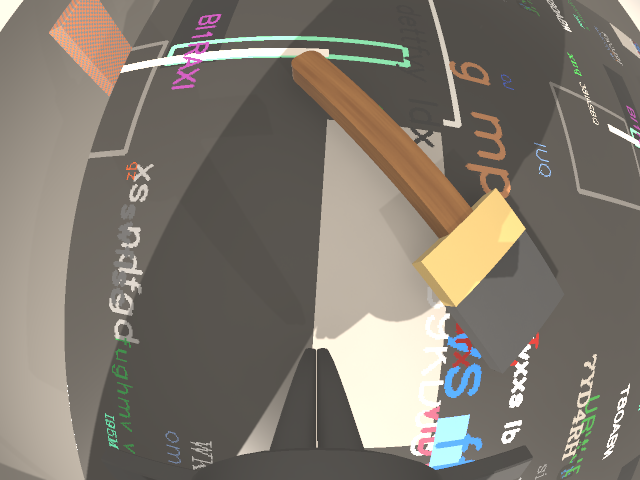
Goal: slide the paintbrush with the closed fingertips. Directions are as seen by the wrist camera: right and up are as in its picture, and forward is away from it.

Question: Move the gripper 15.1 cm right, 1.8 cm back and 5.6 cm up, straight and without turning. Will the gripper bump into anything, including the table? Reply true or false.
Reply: false

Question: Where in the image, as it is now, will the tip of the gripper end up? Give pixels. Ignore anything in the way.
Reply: (609, 224)

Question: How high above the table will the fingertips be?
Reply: 3.6 cm
